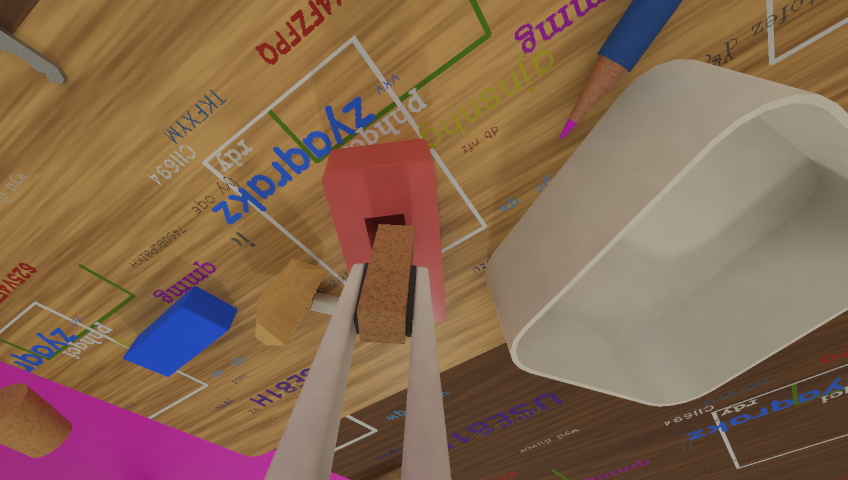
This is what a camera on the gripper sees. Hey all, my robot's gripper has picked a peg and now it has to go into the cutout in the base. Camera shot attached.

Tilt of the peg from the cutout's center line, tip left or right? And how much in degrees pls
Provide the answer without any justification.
7.1° right

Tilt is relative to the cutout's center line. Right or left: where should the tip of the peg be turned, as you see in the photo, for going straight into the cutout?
left

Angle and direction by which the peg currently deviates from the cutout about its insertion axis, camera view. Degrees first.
7.4° clockwise

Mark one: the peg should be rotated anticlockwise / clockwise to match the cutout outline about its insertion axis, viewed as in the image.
anticlockwise

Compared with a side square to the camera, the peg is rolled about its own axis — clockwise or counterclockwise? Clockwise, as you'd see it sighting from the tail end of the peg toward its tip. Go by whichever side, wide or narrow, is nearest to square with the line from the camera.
counterclockwise

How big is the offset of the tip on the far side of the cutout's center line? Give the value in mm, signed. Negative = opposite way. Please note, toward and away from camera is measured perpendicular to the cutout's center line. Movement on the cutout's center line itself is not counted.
+1

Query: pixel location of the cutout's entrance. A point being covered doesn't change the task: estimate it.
[387, 232]

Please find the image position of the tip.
[396, 239]

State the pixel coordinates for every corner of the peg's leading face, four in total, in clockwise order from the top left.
[378, 224], [414, 225], [413, 254], [379, 252]

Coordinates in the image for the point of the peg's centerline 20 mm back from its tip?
[391, 270]

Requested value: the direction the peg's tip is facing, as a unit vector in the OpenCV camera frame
[0.04, -0.58, 0.81]

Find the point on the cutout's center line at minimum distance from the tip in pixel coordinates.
[387, 238]

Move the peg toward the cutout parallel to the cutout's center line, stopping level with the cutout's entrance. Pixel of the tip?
[396, 233]
